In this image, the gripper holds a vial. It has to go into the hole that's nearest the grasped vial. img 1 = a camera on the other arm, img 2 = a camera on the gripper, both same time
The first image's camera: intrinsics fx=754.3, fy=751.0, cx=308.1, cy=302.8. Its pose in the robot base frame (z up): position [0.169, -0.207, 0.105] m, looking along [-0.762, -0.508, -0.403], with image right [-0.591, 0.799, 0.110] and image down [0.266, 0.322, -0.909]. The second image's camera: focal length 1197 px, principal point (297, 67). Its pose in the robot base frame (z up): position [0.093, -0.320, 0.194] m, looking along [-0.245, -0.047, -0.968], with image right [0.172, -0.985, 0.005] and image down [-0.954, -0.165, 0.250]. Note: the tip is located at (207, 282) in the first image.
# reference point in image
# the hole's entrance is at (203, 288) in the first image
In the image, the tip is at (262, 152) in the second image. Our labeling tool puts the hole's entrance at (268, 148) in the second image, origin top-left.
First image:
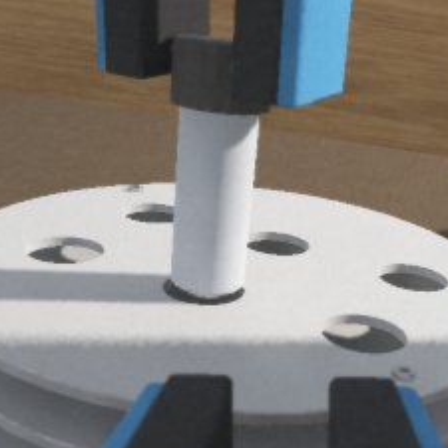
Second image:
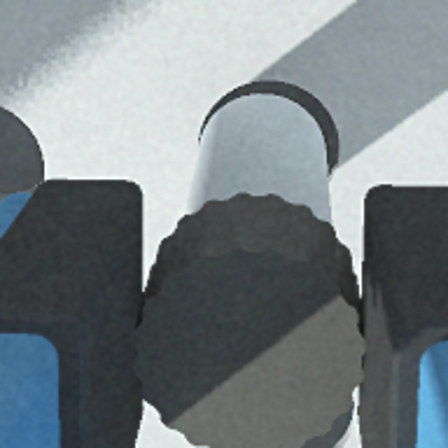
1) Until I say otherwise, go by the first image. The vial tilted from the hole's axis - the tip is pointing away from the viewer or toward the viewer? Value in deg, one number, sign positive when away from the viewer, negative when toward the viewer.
-1
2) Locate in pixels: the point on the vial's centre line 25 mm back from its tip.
(214, 186)
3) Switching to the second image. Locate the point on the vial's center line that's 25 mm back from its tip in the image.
(258, 221)
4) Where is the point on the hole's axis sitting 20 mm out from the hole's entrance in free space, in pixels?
(266, 197)
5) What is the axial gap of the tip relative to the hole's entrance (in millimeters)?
2
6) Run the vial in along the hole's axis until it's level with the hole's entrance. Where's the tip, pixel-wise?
(262, 148)
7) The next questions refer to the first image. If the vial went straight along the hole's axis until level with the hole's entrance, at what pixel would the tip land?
(206, 289)
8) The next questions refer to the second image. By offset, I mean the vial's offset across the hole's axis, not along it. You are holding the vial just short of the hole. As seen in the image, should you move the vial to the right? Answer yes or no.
Yes
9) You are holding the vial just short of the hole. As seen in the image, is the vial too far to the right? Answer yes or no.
No
